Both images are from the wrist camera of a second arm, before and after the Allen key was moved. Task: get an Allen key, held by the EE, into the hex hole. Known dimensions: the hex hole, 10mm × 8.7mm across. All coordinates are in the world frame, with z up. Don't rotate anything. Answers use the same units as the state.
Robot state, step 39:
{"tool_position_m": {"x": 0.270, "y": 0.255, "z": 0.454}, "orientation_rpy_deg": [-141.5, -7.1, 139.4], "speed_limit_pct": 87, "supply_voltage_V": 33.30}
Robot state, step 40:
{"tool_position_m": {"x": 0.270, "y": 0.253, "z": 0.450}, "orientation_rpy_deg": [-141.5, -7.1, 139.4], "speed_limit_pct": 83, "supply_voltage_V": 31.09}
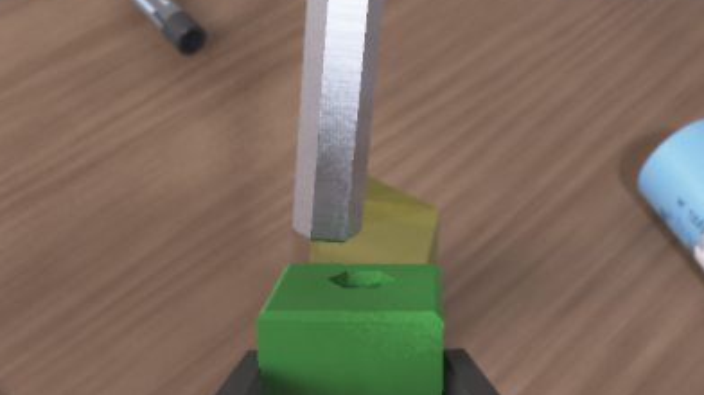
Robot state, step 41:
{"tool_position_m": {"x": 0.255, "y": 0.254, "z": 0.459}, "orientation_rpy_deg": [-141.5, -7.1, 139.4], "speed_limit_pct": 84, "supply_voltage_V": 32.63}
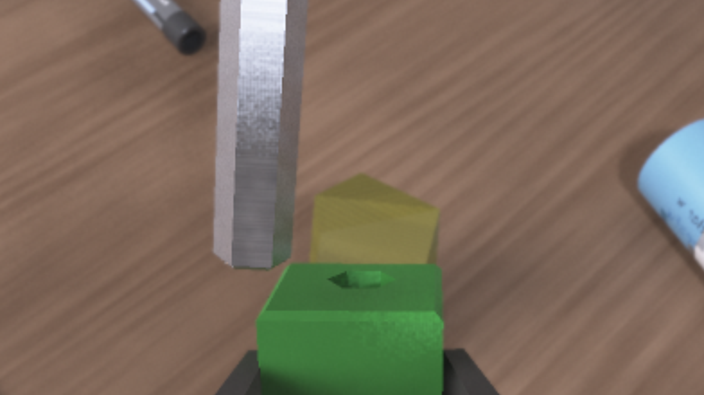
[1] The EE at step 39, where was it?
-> {"x": 0.270, "y": 0.255, "z": 0.454}
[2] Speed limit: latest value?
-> 84%
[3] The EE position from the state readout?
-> {"x": 0.255, "y": 0.254, "z": 0.459}
